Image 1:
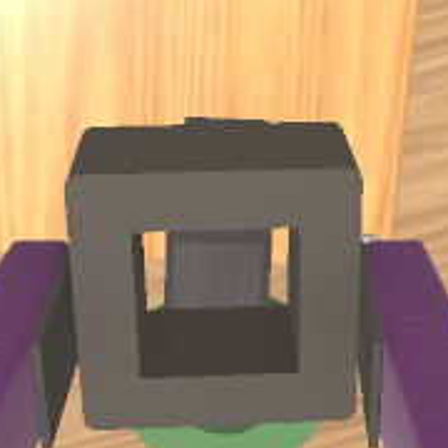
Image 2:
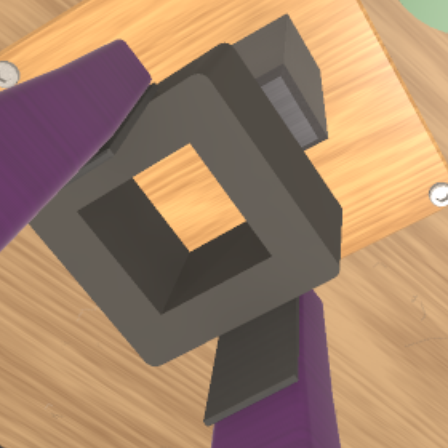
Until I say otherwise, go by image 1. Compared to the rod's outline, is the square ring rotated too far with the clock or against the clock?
against
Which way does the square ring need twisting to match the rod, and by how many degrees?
Clockwise, 3°
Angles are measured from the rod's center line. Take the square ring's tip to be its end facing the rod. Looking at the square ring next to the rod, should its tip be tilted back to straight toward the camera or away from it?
Its tip should be tilted back toward the camera.
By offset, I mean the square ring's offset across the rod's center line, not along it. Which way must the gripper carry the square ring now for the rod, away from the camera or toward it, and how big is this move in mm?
Away from the camera, 12.6 mm.
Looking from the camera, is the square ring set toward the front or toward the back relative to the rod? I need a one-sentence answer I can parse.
It is set toward the front.
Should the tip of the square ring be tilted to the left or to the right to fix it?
The tip should be tilted to the right.
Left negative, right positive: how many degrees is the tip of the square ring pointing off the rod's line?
-3°
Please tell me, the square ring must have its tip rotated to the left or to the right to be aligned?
To the right.
